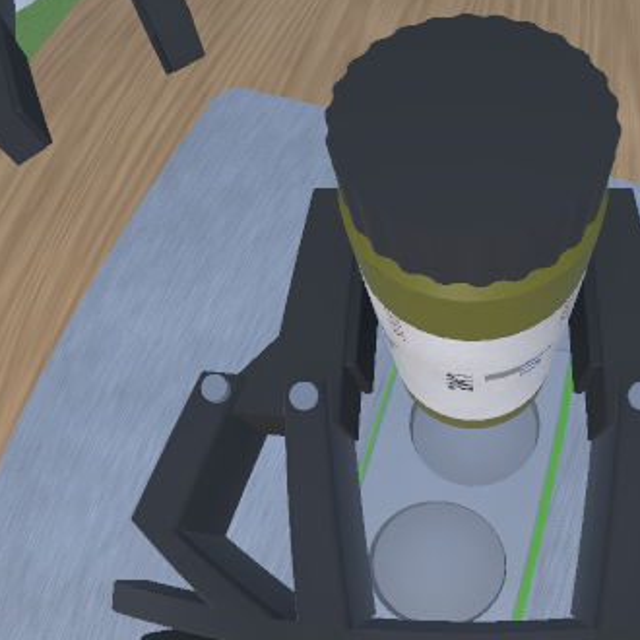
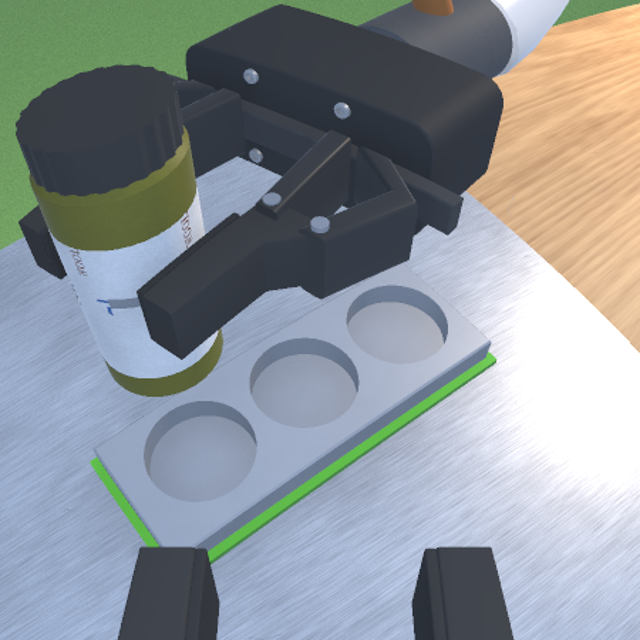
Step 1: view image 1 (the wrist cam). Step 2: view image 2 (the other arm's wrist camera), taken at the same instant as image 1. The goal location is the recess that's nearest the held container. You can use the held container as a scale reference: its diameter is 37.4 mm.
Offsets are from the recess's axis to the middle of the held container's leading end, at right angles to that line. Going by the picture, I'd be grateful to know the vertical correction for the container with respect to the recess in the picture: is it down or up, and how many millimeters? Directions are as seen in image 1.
Down, 2 mm
